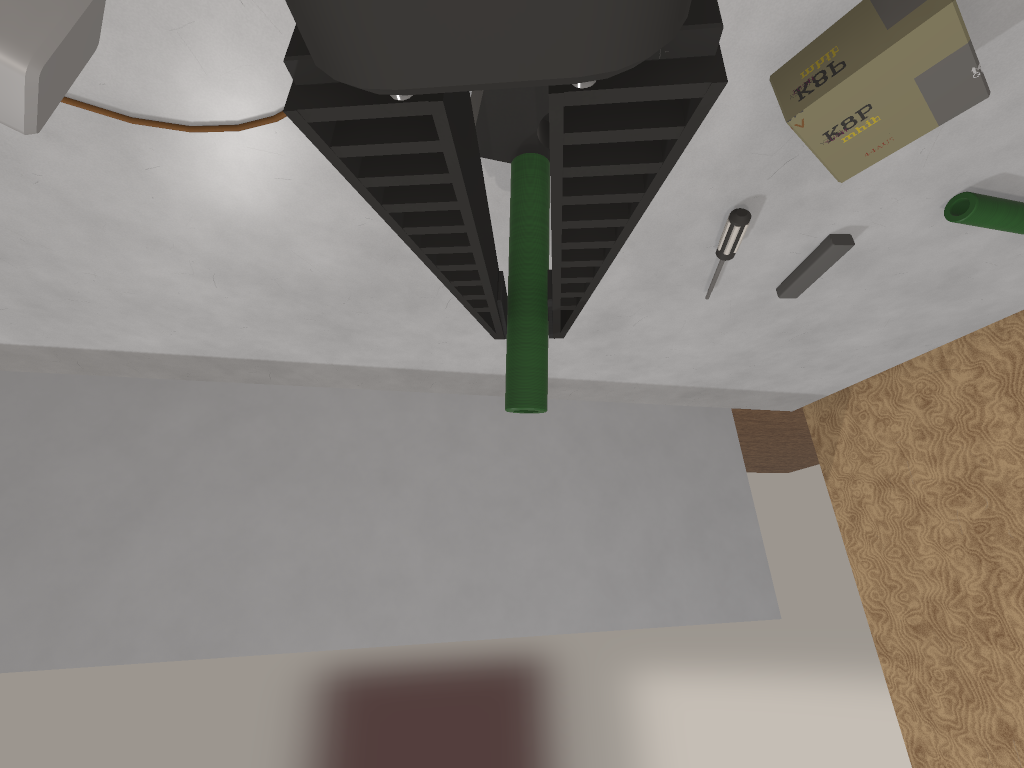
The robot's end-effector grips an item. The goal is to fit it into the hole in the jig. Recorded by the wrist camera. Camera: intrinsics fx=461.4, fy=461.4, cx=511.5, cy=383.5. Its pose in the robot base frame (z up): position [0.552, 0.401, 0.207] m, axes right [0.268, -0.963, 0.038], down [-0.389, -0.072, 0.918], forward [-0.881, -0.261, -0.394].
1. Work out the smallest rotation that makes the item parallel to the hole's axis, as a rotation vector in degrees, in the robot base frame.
[0, 14, 0]

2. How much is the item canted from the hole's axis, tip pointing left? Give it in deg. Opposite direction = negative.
-5.4

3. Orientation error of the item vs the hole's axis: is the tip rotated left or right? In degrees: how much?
right, 5.4 degrees

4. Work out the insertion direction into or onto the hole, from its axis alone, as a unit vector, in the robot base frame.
[0.00, 0.00, -1.00]

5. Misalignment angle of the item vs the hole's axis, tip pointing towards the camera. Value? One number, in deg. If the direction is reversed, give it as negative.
13.4

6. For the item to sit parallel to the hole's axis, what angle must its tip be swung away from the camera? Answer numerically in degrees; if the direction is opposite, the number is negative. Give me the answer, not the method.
13.4

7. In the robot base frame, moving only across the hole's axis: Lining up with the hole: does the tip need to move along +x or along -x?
+x

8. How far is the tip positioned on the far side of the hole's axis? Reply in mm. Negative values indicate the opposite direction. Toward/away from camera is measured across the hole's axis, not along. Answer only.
12.3
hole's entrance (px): (560, 130)
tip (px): (530, 165)
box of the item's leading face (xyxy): [511, 152, 550, 177]
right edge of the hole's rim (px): (584, 126)
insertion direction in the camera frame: [-0.04, -0.92, 0.39]
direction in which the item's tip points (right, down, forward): [0.02, -0.99, 0.16]
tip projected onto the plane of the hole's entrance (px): (530, 159)
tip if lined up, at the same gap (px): (561, 136)
